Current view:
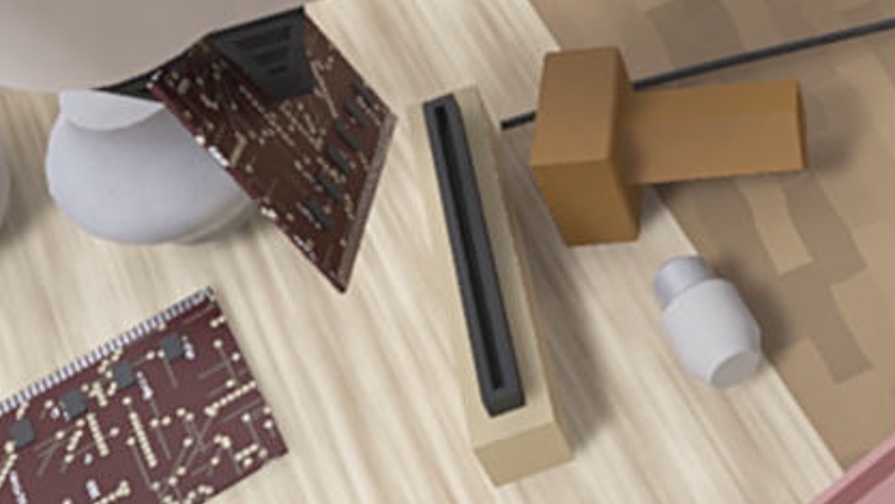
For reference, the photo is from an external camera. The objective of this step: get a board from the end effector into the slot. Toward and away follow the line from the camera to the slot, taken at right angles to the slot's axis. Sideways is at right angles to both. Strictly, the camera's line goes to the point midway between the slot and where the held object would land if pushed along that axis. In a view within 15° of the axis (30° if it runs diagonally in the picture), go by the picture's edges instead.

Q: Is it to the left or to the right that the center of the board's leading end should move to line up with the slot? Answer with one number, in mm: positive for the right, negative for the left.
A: 15.9

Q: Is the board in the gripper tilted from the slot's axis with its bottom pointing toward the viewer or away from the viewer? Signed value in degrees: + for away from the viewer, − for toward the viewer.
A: -32

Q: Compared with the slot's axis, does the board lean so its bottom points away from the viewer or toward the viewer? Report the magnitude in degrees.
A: Toward, 32°

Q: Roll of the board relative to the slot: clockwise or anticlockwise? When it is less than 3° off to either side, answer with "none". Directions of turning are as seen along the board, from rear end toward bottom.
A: none

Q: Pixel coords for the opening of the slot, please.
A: (466, 236)

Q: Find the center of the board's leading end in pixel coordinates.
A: (373, 198)

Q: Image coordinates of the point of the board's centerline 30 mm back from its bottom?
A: (292, 108)

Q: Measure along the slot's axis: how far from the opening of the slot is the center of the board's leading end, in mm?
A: 29.8 mm

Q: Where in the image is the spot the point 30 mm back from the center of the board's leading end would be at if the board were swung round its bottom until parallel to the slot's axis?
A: (331, 124)
